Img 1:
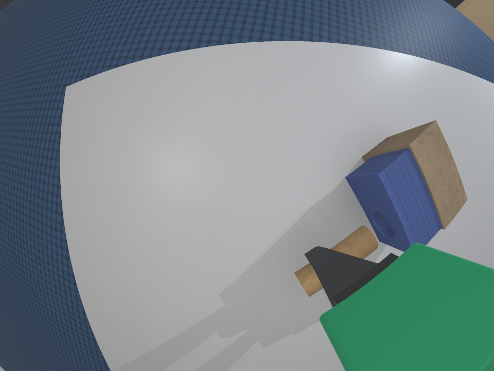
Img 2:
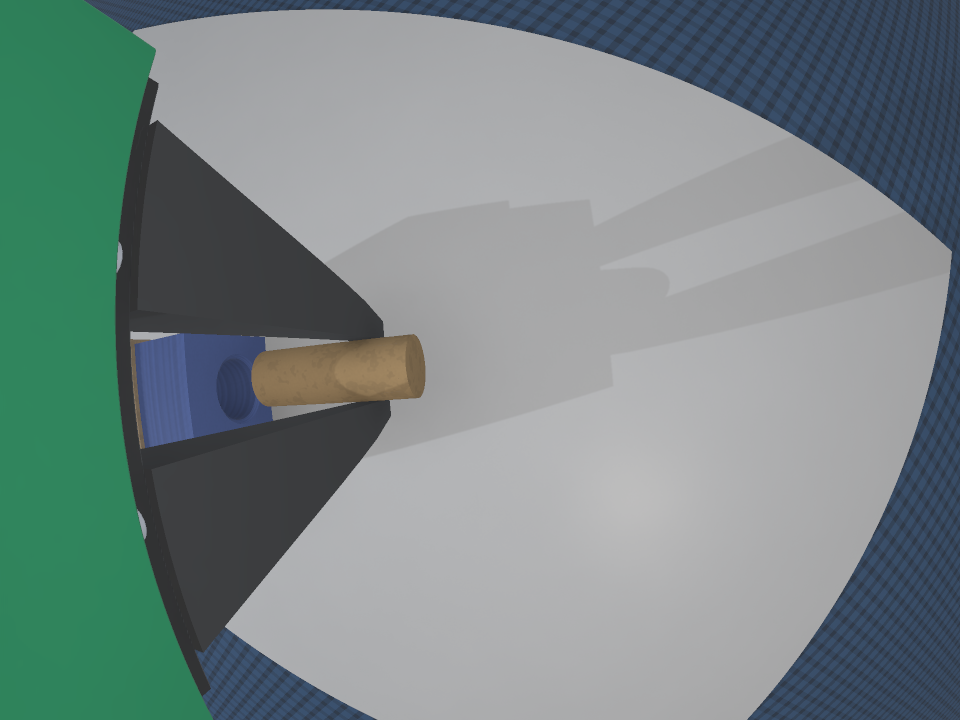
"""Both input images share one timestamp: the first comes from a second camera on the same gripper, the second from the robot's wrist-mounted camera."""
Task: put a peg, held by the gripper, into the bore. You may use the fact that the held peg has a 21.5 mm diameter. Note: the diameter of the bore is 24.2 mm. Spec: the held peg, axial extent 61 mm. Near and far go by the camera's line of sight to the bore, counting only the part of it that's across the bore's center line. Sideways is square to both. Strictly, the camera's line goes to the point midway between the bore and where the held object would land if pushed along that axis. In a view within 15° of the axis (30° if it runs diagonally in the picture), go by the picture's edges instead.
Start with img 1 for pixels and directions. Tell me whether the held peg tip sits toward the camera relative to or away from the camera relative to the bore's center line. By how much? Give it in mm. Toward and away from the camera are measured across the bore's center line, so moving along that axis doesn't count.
away, 5 mm
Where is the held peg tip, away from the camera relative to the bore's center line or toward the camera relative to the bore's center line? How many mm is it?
away, 5 mm
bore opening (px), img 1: (382, 225)
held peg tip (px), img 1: (369, 237)
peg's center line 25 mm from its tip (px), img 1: (343, 256)
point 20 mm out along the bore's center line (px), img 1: (362, 242)
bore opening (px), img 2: (239, 388)
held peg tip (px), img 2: (268, 378)
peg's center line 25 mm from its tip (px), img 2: (322, 374)
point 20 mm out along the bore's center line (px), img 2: (278, 385)
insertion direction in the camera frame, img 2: [-0.98, 0.10, 0.16]
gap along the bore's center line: 12 mm
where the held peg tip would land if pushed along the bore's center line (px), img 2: (245, 381)
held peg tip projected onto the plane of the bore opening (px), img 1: (380, 227)
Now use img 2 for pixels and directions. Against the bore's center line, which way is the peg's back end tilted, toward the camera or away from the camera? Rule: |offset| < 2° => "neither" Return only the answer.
neither
